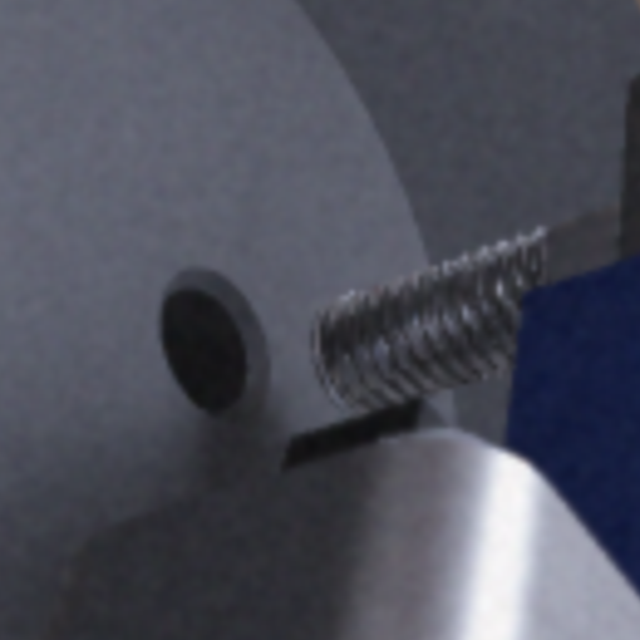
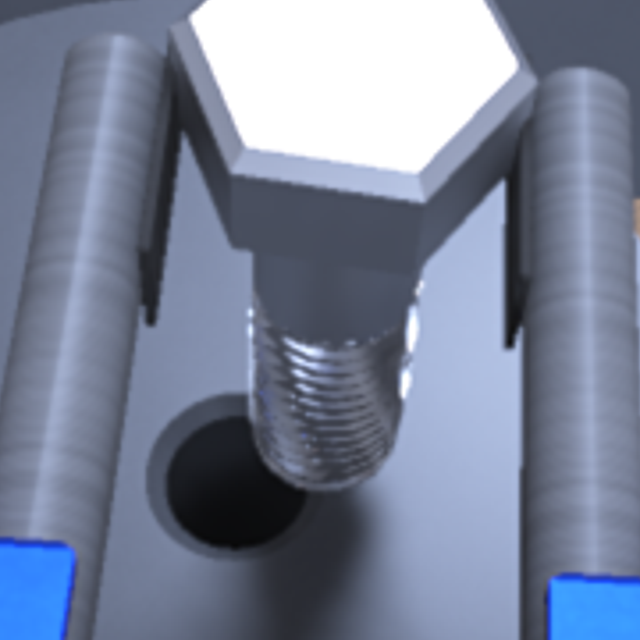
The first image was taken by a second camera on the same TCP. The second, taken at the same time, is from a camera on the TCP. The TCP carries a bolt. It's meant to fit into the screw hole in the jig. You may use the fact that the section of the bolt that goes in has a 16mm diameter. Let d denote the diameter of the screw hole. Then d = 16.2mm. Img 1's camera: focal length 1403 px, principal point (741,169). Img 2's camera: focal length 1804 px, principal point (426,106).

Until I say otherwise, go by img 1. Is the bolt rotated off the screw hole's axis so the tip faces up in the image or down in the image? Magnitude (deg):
Up, 2°
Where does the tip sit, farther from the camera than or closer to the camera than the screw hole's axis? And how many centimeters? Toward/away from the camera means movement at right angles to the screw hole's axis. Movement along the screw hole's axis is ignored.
Farther, 0.66 cm
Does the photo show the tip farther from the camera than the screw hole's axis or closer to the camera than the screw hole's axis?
Farther
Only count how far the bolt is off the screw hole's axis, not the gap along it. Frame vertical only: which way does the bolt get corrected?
Toward the top
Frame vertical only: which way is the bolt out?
Toward the bottom
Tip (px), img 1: (344,359)
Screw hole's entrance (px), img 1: (217,343)
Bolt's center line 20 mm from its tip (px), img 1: (483,314)
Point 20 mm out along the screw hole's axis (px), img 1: (351,292)
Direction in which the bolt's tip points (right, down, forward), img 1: [-0.93, 0.31, 0.22]
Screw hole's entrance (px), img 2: (236,474)
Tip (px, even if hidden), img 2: (325,425)
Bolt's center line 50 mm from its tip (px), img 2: (345,162)
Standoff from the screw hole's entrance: 1.18 cm
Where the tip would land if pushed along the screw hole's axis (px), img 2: (326,472)
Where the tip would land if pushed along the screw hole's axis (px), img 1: (267,388)
